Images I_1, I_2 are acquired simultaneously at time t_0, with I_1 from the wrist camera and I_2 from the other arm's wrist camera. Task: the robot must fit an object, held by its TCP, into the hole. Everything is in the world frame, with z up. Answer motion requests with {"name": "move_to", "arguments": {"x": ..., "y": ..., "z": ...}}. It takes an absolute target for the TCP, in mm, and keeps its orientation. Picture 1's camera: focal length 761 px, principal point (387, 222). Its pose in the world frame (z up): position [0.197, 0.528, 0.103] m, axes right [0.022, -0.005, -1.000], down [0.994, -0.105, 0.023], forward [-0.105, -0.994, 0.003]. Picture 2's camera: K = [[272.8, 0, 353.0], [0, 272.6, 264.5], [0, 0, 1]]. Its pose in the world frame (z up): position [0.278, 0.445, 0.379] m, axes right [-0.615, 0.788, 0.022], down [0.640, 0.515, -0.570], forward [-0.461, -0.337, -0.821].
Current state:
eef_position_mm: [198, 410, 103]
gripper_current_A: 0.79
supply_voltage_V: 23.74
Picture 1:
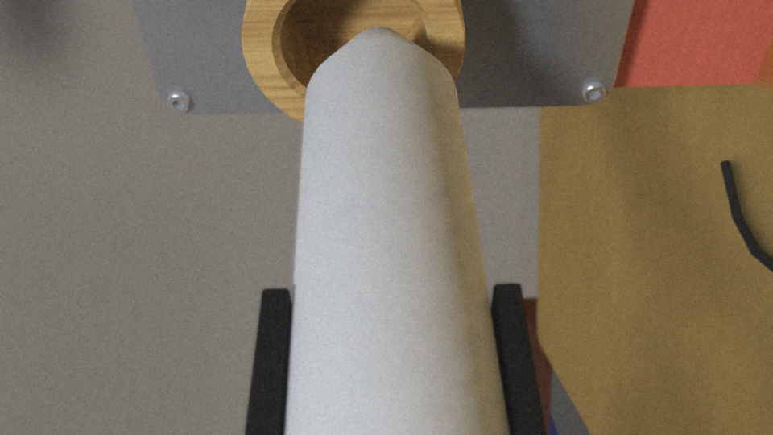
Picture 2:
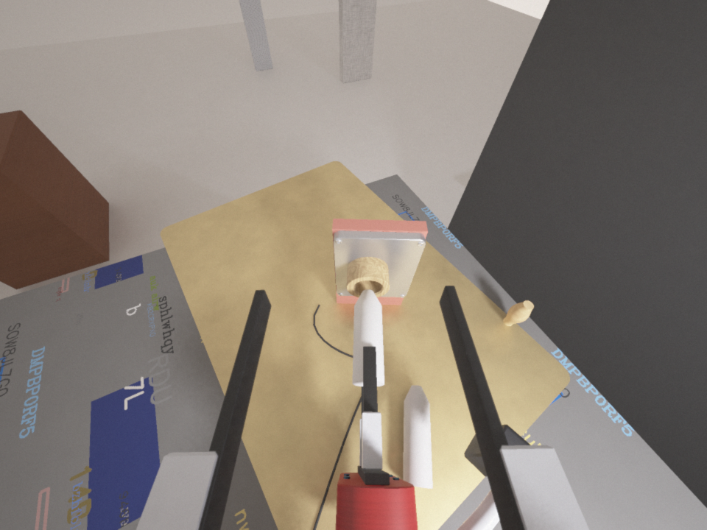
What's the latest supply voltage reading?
23.74 V

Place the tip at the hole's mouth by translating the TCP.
{"name": "move_to", "arguments": {"x": 197, "y": 409, "z": 108}}
